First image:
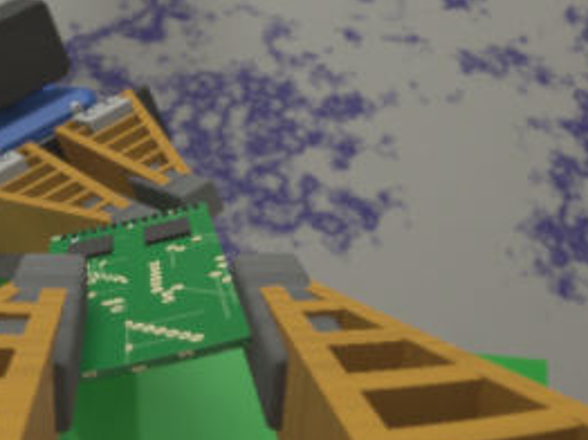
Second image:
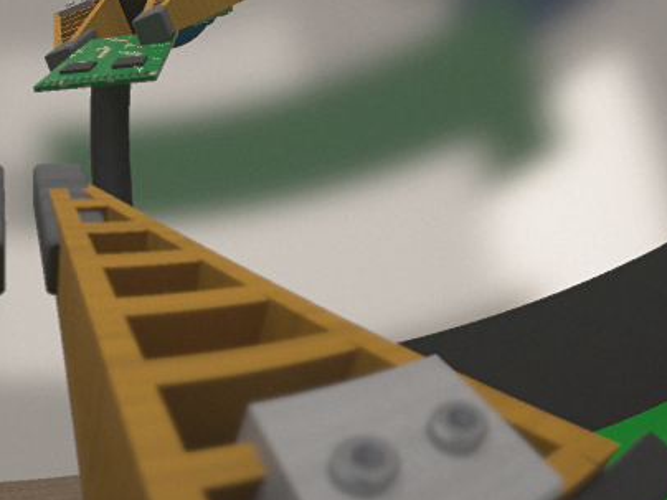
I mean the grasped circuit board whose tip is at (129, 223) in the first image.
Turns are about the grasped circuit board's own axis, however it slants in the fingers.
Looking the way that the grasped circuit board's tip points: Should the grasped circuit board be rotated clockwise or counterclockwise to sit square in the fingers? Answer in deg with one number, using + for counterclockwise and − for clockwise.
-14
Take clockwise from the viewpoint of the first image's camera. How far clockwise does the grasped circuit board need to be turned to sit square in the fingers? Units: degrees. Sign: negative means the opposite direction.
14
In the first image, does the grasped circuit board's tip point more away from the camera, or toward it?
Away
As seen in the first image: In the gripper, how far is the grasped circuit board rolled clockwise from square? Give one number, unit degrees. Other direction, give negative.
-14
